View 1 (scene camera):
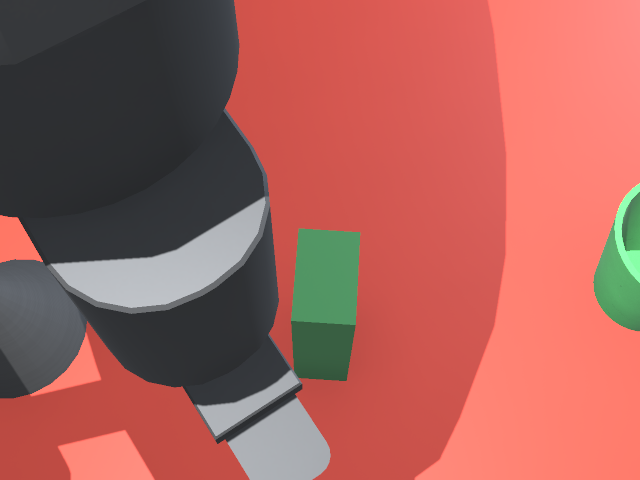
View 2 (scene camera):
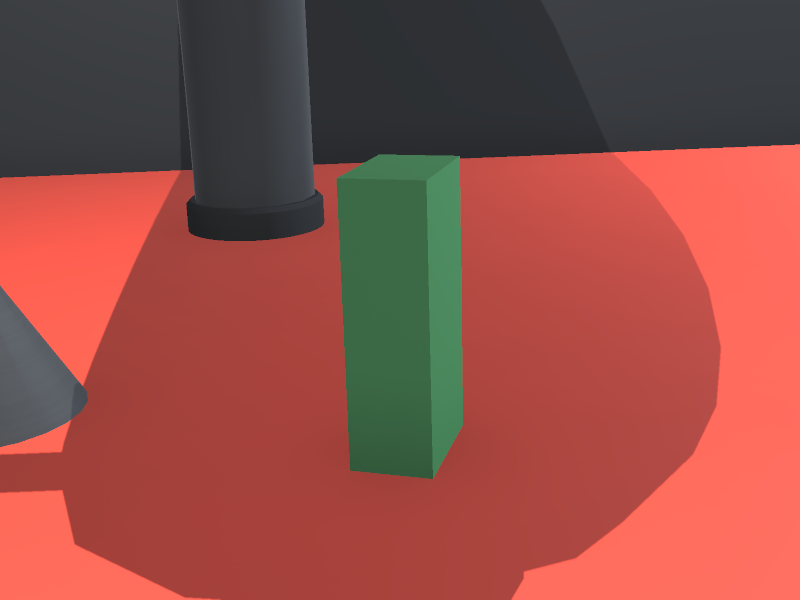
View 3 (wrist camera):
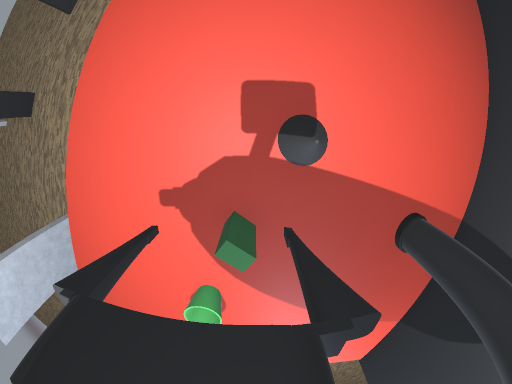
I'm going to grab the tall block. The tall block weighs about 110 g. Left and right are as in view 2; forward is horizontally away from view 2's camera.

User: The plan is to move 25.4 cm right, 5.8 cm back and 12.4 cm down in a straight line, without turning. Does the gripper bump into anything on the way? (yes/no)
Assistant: yes
